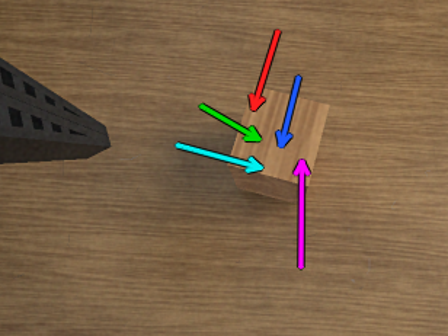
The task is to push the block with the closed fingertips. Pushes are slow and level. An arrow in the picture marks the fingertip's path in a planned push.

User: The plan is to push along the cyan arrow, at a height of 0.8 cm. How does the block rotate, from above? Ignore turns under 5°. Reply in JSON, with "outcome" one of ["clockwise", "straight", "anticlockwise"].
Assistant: {"outcome": "anticlockwise"}
